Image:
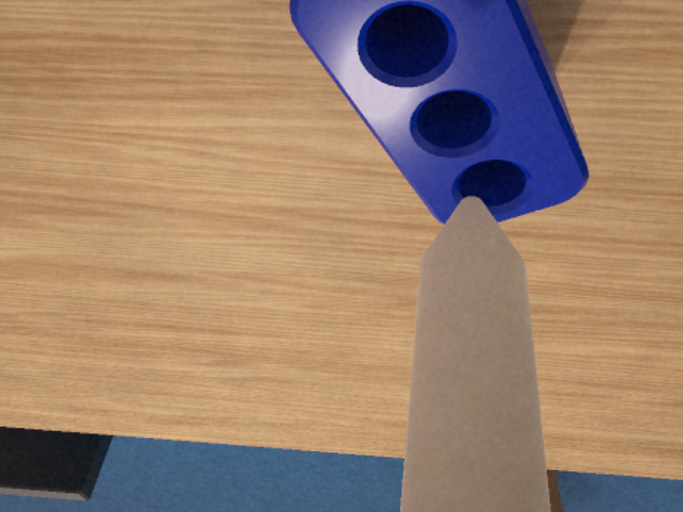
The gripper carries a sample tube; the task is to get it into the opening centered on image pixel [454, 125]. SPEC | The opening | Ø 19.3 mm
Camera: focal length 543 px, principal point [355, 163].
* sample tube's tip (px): [471, 204]
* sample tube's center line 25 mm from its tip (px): [472, 312]
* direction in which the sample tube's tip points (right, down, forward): [0.15, -0.65, 0.74]
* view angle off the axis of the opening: 40 deg
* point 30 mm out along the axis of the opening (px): [462, 213]
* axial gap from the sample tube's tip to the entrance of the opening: 36 mm
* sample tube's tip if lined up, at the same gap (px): [465, 234]
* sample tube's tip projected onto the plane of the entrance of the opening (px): [458, 95]
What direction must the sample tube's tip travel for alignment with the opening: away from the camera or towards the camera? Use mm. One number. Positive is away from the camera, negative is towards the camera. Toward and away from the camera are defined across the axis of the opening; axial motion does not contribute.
9
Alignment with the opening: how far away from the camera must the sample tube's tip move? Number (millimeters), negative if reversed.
9
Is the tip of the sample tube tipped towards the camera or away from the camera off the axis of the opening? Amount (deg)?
4 deg away
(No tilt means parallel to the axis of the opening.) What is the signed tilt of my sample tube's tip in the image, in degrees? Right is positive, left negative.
4°
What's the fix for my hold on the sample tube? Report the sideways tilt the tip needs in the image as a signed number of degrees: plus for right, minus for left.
-4°
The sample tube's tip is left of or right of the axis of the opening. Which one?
right
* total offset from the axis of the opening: 10 mm
